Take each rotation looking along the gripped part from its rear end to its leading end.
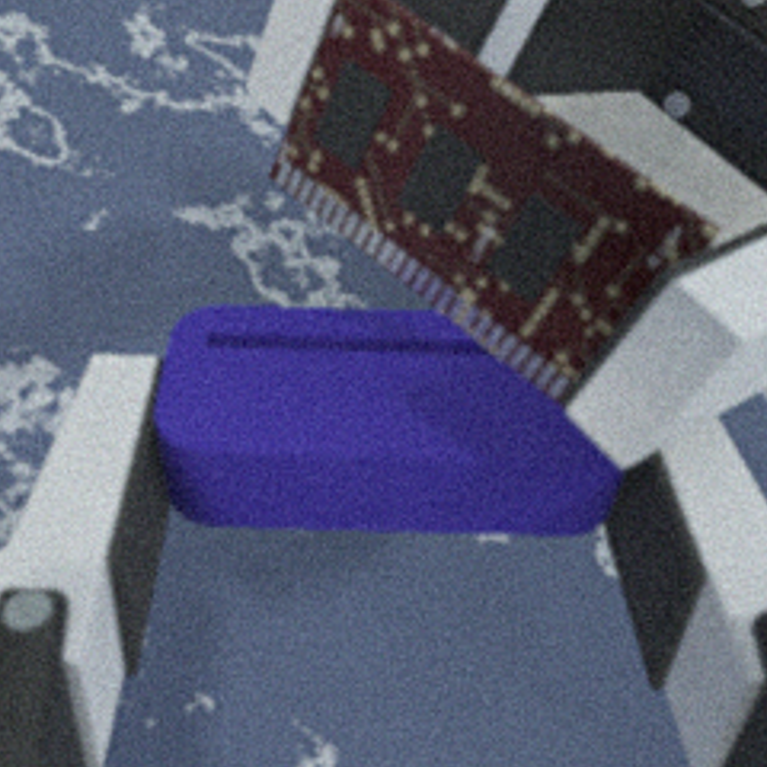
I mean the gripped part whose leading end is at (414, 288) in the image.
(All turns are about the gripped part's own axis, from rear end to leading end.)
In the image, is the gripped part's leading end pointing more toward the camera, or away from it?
Away

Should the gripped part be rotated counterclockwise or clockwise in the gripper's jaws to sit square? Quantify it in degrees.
Clockwise, 12 deg
